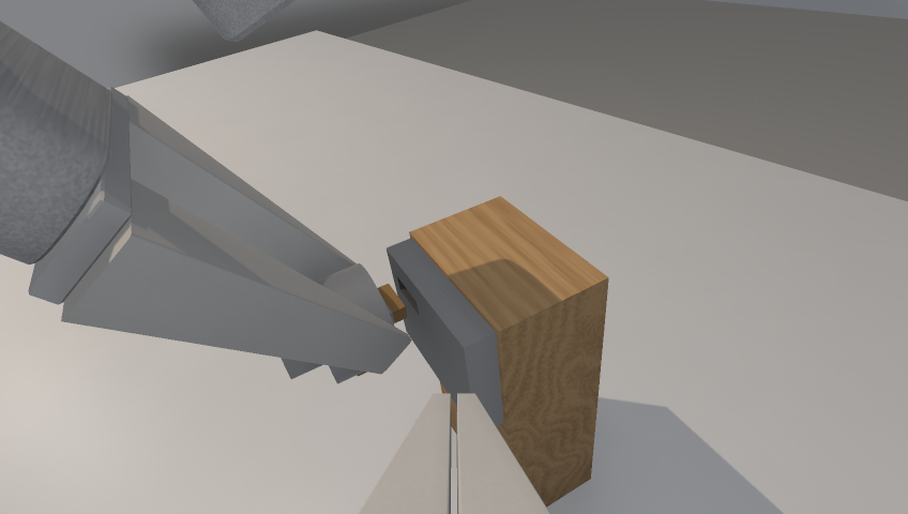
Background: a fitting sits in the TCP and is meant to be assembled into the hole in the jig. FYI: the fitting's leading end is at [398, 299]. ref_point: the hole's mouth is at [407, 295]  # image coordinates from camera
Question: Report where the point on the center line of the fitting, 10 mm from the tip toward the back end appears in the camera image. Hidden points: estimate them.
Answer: [374, 310]
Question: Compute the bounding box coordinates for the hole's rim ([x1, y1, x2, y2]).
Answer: [398, 278, 418, 313]
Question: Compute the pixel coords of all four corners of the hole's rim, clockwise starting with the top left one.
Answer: [398, 278], [415, 302], [418, 313], [400, 289]
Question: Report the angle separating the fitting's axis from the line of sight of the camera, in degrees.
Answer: 79
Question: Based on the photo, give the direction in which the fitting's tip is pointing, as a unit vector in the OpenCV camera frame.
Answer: [0.87, -0.37, 0.32]
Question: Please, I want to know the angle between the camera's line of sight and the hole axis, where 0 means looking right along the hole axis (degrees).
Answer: 78
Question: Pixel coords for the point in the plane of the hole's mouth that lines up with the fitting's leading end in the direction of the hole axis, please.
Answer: [407, 295]
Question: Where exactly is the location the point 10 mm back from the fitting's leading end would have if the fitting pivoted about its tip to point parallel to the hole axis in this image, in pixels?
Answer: [374, 310]
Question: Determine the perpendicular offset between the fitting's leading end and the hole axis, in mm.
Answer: 0
